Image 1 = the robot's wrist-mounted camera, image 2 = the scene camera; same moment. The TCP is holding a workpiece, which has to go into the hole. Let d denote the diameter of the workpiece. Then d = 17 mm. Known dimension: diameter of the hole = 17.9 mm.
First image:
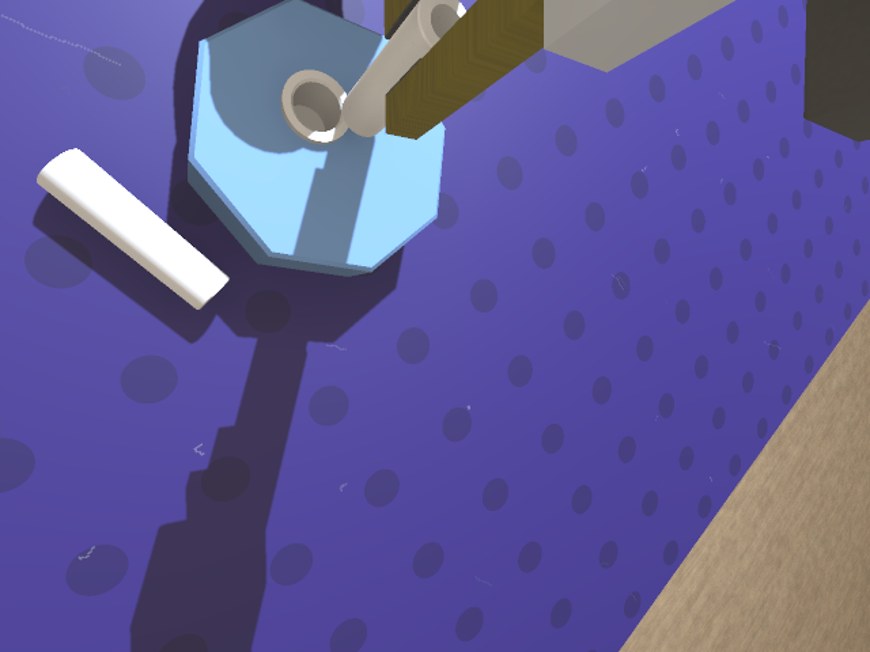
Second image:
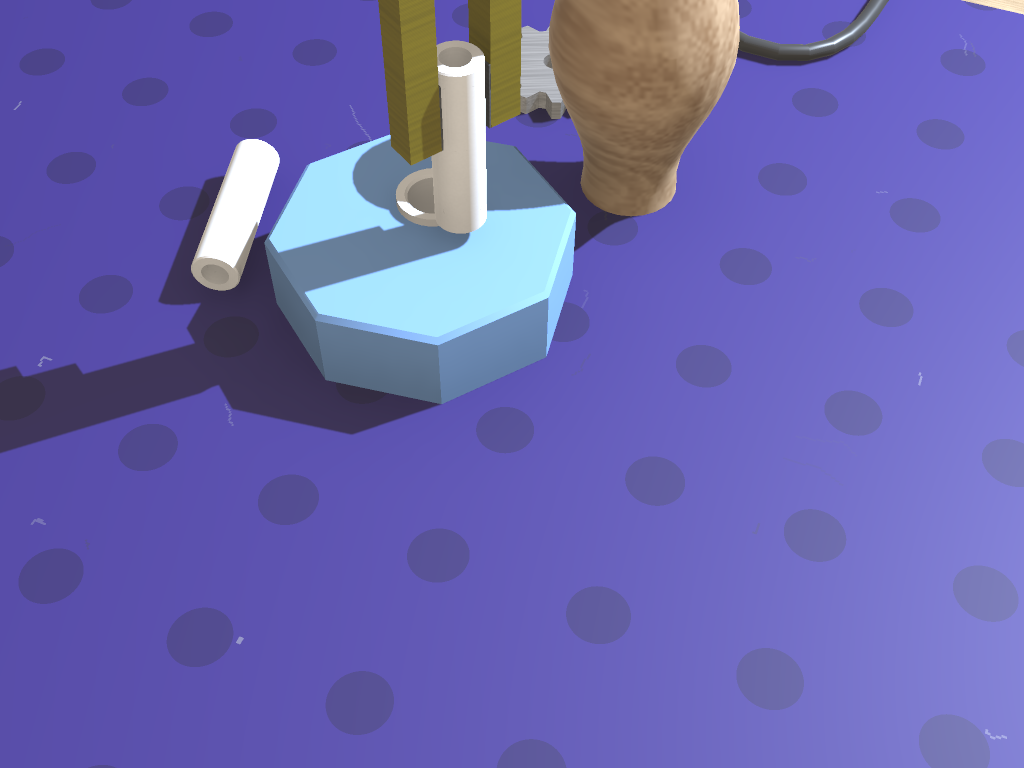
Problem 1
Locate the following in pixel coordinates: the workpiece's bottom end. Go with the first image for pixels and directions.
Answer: [363, 114]
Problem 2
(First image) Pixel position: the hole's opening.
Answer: [318, 106]
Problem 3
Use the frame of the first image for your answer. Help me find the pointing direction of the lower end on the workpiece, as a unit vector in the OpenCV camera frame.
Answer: [-0.49, -0.03, 0.87]
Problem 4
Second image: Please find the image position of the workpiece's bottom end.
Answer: [460, 215]
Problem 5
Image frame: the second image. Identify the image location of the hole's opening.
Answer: [433, 193]
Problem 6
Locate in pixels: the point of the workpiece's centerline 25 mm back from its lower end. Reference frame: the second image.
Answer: [458, 156]
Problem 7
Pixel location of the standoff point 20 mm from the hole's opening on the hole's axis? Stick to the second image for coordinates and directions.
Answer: [431, 146]
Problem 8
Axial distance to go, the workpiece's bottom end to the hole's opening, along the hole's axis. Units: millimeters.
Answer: 3 mm
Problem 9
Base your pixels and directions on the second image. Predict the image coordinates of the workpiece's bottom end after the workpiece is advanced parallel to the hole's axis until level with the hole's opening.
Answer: [461, 221]
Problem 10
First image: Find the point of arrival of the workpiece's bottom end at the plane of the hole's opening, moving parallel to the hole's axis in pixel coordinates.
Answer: [361, 116]
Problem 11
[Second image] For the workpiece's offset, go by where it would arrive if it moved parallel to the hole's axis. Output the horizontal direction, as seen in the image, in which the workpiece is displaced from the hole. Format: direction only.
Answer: right
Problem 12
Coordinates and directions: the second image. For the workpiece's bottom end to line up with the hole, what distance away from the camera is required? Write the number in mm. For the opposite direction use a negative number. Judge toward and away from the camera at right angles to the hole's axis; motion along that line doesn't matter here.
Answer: 14
